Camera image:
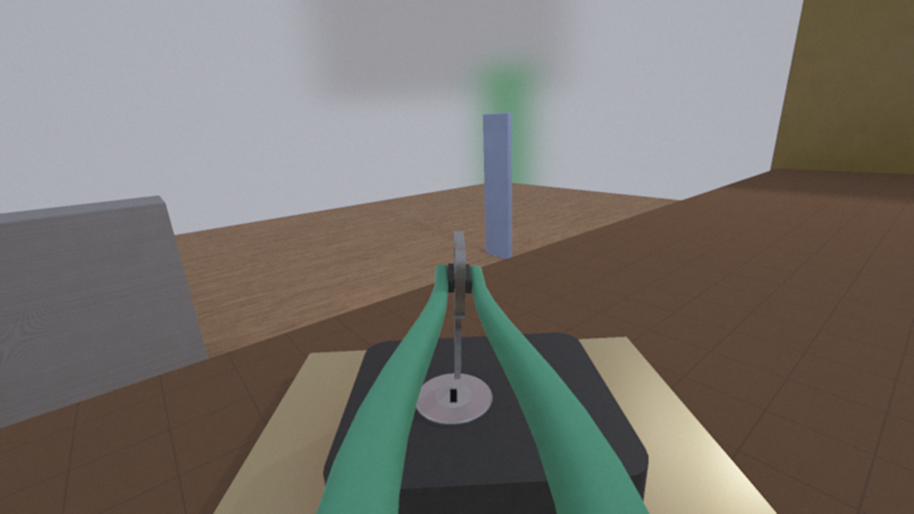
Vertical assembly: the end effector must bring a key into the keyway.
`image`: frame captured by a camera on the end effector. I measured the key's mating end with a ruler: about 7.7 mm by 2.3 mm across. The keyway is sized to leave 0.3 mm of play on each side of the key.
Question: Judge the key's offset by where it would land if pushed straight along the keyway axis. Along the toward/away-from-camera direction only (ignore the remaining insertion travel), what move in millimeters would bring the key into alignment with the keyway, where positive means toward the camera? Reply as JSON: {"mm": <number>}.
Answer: {"mm": 7.7}
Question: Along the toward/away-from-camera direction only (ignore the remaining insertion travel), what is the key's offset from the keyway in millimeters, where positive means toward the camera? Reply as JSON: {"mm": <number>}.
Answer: {"mm": -7.7}
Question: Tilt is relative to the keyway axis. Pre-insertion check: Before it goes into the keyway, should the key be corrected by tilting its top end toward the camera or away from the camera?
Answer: Its top end should be tilted 4° away from the camera.
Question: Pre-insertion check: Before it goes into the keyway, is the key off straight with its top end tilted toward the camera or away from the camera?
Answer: Its top end is tilted 4° toward the camera.
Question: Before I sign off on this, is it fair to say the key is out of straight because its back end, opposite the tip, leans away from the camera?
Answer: No
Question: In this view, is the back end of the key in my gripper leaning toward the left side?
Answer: No
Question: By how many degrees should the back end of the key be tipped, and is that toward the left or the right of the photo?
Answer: 3°, toward the left.
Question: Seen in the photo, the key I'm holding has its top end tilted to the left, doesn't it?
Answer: No
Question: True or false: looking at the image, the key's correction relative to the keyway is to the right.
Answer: False
